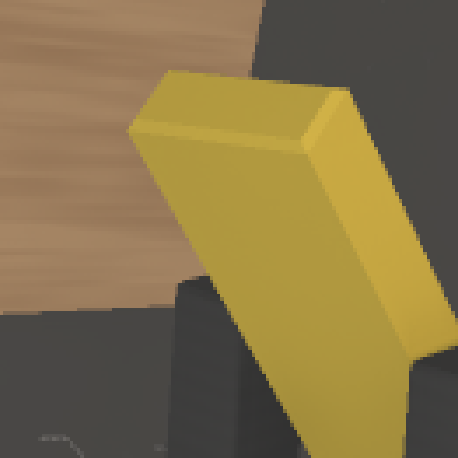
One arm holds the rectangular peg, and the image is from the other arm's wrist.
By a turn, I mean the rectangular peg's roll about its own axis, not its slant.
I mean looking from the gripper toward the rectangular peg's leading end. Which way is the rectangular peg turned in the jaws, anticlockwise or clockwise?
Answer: clockwise
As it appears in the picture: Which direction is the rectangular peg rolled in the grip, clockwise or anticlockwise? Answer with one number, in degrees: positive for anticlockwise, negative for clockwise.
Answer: 7
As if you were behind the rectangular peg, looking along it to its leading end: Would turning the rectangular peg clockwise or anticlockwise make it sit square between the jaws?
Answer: anticlockwise
